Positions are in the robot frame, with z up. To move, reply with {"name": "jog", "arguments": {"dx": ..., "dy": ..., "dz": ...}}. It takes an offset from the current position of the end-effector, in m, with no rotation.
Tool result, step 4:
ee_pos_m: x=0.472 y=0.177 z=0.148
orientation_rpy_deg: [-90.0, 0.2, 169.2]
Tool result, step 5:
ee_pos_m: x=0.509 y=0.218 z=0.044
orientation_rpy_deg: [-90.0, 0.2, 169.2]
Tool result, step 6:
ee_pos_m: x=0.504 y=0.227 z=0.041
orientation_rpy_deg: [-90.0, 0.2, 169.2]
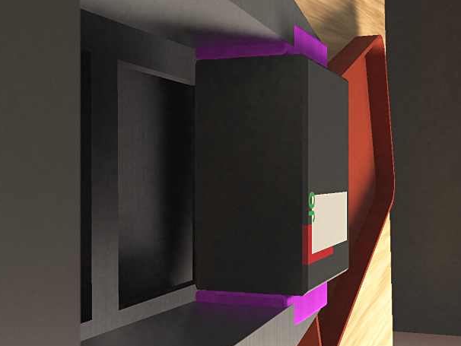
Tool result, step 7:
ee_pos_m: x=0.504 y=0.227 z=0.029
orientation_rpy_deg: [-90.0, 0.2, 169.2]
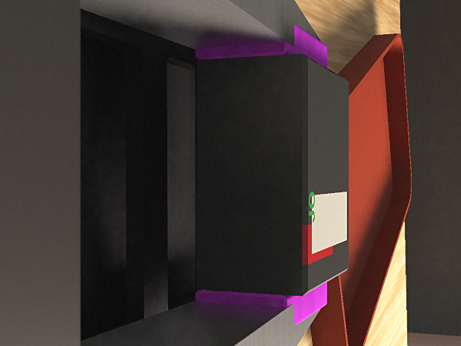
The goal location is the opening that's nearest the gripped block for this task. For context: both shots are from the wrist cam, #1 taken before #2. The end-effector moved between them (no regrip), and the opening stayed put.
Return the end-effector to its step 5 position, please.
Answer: {"name": "jog", "arguments": {"dx": 0.005, "dy": -0.009, "dz": 0.015}}
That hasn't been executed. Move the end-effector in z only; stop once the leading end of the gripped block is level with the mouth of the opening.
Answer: {"name": "jog", "arguments": {"dx": 0.000, "dy": 0.000, "dz": -0.005}}
